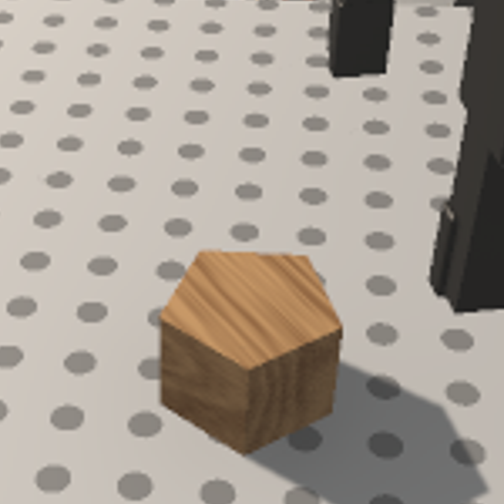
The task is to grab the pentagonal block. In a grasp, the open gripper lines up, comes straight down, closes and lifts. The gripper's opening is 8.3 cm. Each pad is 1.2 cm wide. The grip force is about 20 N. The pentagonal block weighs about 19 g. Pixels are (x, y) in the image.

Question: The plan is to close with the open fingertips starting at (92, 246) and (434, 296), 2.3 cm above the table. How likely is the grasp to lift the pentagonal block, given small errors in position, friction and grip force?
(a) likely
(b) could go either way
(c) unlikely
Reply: a
